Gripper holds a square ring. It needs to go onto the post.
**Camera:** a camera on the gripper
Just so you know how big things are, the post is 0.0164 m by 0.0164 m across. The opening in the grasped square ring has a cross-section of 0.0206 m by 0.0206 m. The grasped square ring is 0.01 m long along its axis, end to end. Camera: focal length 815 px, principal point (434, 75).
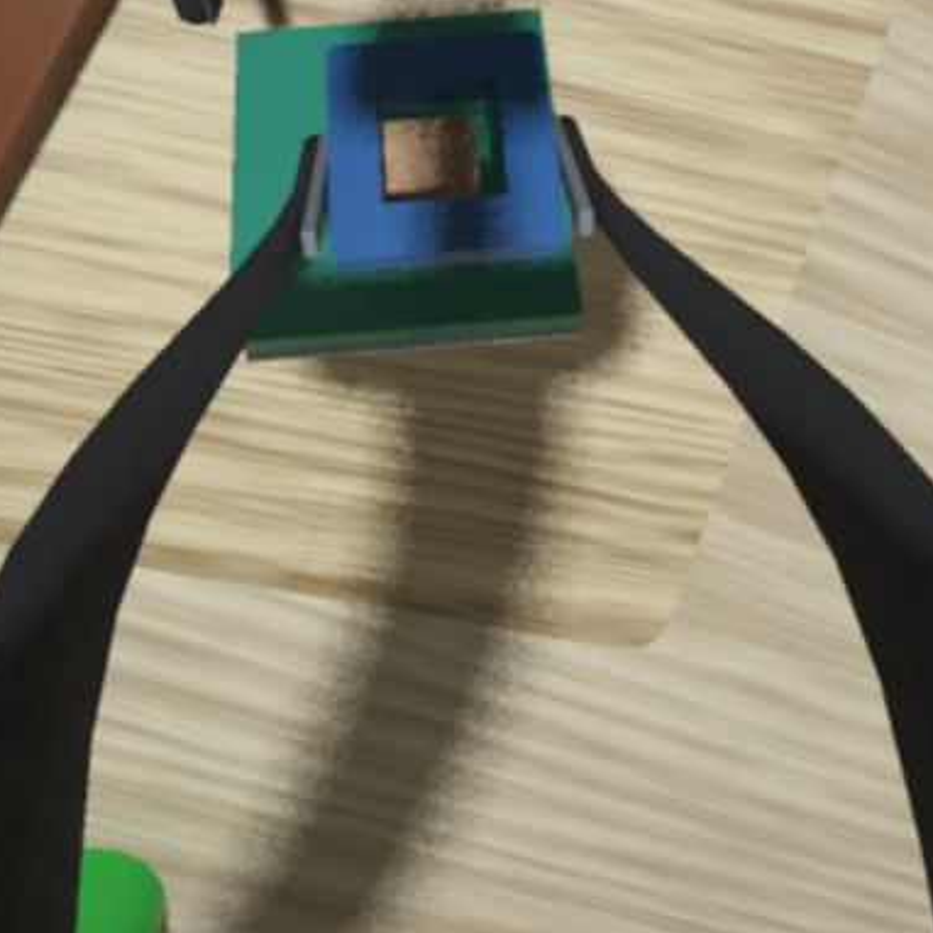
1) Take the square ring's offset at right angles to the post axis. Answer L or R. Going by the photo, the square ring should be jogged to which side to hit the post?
L
